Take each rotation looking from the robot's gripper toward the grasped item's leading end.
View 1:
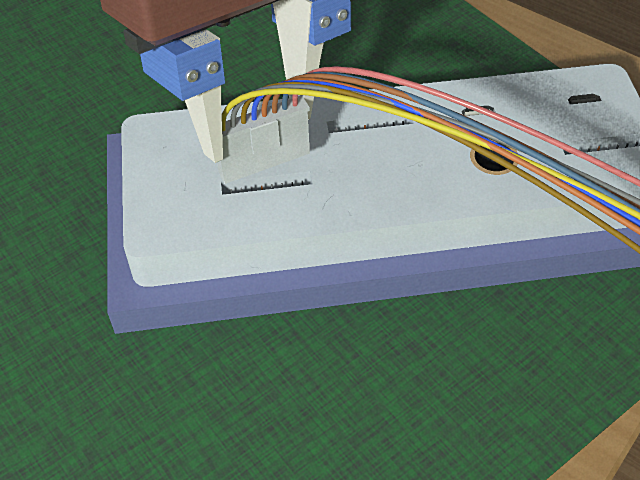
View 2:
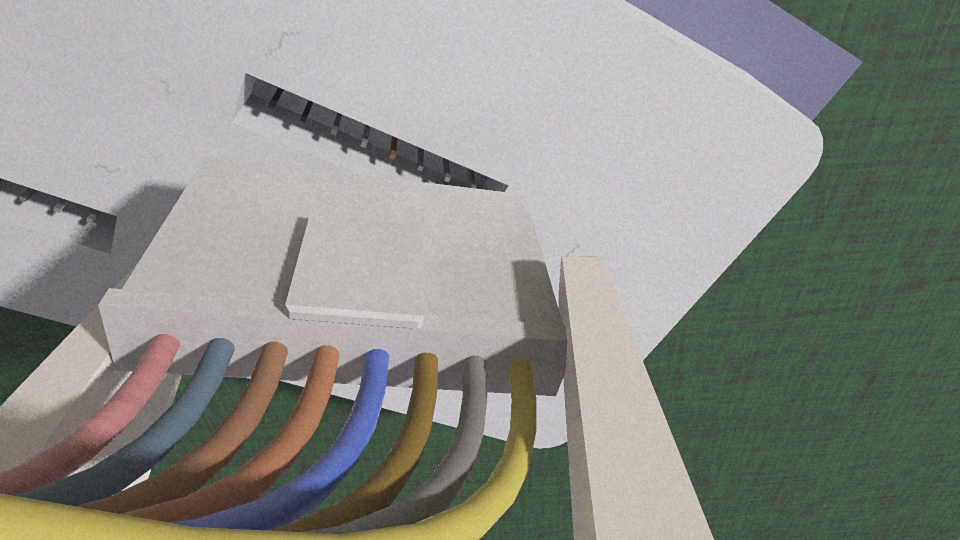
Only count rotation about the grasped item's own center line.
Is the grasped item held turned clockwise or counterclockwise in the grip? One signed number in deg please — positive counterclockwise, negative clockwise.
-13

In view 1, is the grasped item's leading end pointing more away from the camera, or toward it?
away

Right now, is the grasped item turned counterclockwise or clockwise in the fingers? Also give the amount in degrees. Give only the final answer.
13° clockwise
